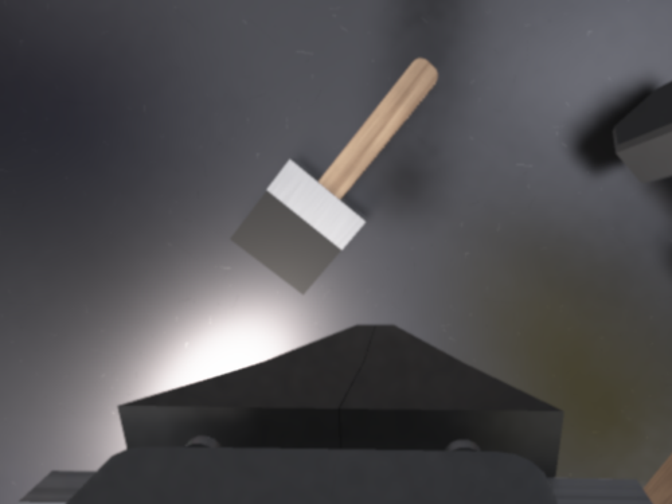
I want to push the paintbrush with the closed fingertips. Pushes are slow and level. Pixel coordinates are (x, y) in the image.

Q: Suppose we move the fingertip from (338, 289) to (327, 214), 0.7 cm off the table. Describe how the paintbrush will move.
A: It slides, and turns clockwise by about 15° (seen from above).
